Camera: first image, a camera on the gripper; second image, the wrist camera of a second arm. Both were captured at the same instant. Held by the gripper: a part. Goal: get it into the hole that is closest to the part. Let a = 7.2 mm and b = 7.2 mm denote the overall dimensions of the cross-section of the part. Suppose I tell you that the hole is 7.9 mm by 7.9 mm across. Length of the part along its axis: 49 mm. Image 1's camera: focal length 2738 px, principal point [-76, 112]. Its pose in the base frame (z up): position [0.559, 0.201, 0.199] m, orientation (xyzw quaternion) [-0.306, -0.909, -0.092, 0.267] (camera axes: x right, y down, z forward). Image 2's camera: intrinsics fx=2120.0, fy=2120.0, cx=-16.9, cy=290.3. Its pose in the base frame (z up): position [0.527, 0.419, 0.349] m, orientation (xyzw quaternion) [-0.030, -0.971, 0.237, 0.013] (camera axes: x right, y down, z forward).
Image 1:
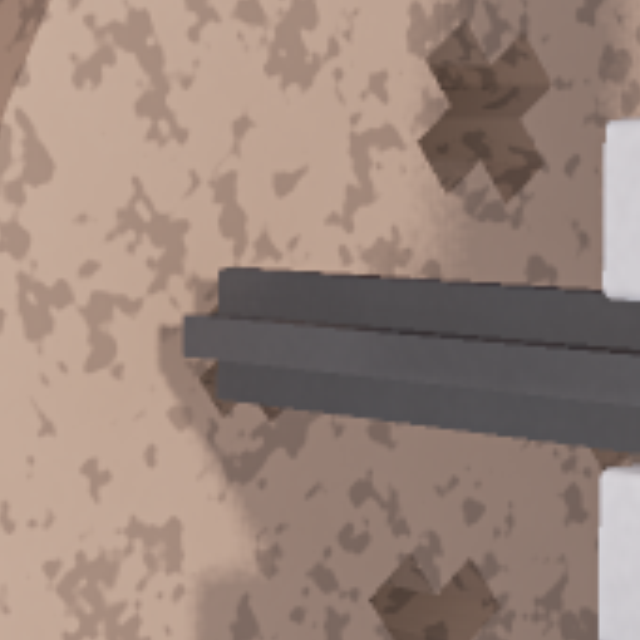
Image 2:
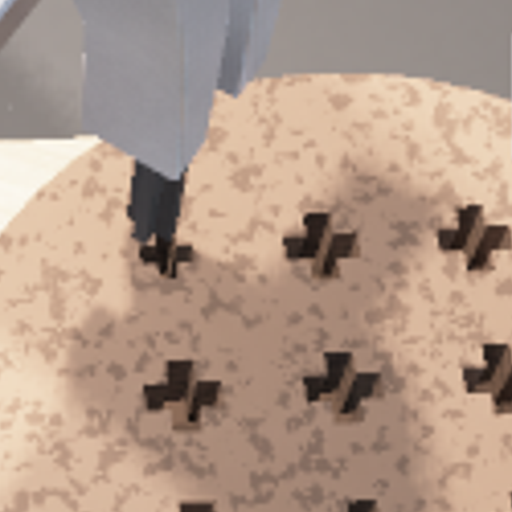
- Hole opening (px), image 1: [254, 353]
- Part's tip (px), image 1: [227, 332]
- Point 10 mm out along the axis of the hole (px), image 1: [372, 368]
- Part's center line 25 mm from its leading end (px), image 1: [555, 364]
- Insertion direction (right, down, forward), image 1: [-0.54, 0.00, 0.84]
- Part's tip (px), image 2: [151, 225]
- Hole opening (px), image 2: [167, 254]
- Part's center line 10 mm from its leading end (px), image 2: [156, 190]
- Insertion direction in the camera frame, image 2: [-0.01, 0.46, 0.89]
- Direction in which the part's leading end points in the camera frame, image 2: [-0.01, 0.47, 0.88]
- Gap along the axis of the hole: 2 mm
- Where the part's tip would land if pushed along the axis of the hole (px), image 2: [149, 233]
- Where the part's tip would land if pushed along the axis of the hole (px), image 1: [200, 329]

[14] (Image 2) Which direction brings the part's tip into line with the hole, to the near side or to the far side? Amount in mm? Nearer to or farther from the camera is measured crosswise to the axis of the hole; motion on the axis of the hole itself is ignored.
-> Near side, 3 mm

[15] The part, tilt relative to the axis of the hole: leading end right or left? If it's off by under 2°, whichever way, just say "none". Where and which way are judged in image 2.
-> none

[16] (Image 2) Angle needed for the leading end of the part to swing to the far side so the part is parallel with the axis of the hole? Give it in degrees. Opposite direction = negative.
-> 1

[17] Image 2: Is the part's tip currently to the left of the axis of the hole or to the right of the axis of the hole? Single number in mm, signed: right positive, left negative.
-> -3

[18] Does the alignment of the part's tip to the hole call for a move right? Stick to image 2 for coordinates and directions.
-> Yes
